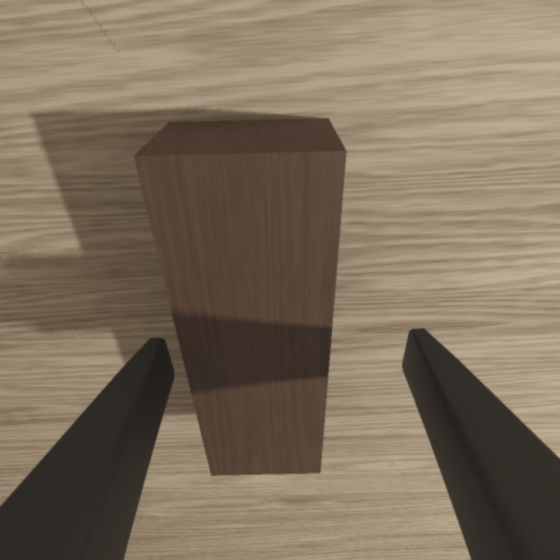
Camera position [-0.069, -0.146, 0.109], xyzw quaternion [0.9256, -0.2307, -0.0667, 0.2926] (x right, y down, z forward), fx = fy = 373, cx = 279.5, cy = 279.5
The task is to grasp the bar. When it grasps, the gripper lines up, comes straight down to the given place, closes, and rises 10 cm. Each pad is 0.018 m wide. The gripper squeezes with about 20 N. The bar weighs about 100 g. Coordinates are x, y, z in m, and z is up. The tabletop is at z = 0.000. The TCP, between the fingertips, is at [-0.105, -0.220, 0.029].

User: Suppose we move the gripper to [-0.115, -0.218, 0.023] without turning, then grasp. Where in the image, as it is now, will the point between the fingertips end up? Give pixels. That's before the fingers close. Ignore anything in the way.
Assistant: [256, 345]

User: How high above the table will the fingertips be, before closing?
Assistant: 0.023 m

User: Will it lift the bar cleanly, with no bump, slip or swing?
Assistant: Yes

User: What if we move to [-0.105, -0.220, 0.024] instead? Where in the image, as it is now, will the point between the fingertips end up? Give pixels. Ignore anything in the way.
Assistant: [286, 338]

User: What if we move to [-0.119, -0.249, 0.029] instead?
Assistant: [289, 418]

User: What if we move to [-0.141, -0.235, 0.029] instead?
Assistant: [213, 414]

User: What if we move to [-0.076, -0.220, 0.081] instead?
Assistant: [444, 519]

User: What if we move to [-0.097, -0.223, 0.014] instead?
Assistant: [310, 316]

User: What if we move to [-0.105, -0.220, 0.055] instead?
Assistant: [290, 428]
